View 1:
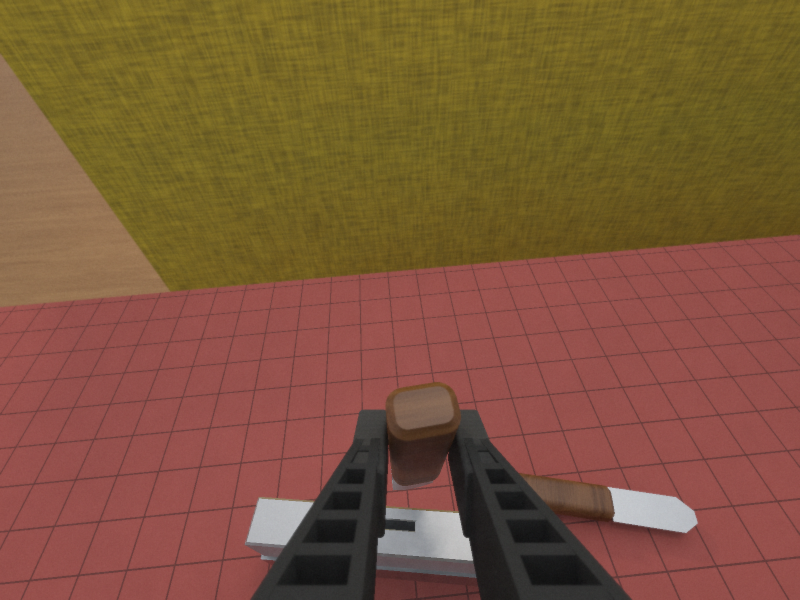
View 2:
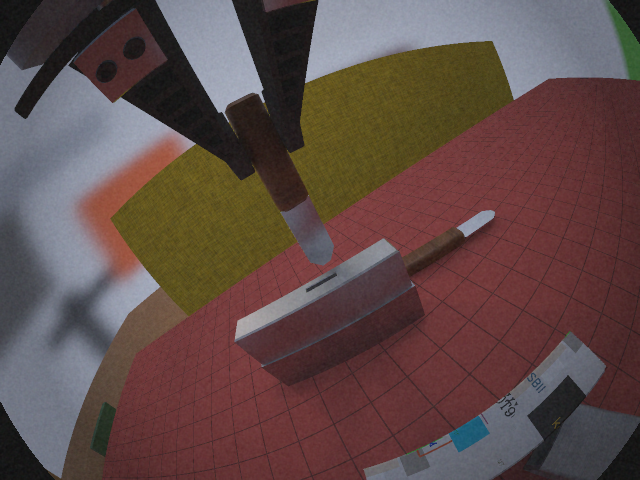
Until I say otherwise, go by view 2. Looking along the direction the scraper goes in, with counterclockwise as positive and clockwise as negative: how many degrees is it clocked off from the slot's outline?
14°
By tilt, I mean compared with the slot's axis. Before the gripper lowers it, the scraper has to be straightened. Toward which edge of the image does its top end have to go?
Left
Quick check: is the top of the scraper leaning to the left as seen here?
No.
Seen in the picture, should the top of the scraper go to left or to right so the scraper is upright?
left
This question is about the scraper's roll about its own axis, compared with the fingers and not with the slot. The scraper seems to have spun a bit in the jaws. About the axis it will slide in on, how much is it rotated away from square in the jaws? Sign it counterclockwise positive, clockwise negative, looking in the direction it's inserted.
10°
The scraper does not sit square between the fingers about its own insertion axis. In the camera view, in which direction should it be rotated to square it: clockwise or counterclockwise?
Clockwise
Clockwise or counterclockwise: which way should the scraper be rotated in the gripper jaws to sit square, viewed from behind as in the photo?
Clockwise
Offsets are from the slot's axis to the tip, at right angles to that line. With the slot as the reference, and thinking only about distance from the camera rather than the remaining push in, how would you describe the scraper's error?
Further from the camera than the target
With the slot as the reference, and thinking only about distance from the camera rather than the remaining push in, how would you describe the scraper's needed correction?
Closer to the camera
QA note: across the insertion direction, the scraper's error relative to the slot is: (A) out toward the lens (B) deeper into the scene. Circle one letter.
B
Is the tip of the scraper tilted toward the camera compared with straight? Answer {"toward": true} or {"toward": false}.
{"toward": false}
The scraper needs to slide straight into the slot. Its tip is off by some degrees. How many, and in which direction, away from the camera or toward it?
7 degrees, away from the camera.
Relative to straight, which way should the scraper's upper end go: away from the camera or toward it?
Its upper end should go away from the camera.
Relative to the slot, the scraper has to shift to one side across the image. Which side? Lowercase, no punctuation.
left
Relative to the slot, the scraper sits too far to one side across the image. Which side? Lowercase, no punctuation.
right
